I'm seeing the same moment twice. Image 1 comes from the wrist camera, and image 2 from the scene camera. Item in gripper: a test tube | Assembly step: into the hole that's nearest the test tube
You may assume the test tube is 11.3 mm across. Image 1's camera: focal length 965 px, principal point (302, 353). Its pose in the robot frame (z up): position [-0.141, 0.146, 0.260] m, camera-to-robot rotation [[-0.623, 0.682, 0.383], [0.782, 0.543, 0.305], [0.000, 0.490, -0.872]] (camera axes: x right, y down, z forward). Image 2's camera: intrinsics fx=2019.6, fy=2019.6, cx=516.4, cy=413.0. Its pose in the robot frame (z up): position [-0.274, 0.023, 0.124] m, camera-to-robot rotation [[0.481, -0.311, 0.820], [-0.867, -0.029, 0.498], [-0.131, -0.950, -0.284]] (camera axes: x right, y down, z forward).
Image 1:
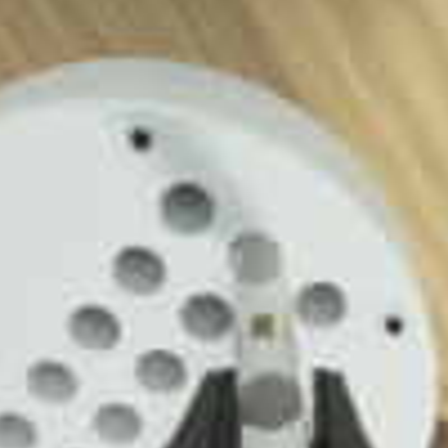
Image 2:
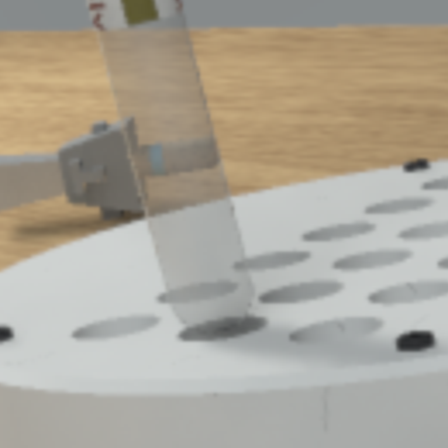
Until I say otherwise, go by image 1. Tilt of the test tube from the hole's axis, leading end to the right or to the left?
left
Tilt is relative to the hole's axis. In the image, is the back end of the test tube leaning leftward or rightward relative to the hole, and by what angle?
Rightward, 4°
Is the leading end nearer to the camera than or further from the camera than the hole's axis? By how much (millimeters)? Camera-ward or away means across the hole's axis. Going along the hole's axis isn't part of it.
2 mm nearer
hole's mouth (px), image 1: (255, 259)
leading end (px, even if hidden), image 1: (256, 251)
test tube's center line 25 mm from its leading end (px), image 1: (261, 301)
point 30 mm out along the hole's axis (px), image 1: (249, 321)
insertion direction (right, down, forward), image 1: [0.00, -0.49, 0.87]
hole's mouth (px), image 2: (223, 328)
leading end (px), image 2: (220, 330)
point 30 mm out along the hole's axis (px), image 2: (183, 106)
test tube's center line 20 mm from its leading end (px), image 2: (182, 185)
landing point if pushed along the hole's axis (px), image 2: (221, 332)
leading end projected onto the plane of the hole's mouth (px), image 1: (256, 250)
